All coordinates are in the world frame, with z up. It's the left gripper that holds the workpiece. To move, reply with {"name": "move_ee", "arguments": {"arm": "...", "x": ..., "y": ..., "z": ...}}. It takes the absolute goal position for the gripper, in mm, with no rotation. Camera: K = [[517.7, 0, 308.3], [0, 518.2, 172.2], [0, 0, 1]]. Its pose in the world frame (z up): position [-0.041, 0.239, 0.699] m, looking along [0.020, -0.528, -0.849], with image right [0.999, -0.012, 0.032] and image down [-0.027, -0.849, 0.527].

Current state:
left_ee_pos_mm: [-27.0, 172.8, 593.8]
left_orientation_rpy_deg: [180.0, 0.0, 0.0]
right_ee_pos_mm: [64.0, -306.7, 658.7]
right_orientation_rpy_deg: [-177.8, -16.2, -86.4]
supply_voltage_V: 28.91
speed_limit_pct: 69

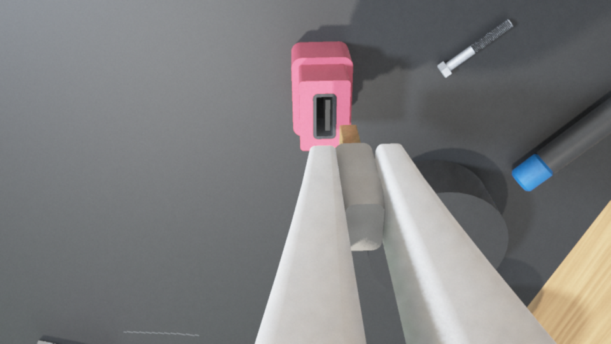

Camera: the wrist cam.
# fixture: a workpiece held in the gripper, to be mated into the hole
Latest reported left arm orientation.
[180.0, 0.0, 0.0]
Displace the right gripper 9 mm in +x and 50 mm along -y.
{"name": "move_ee", "arguments": {"arm": "right", "x": 73.0, "y": -356.7, "z": 658.7}}
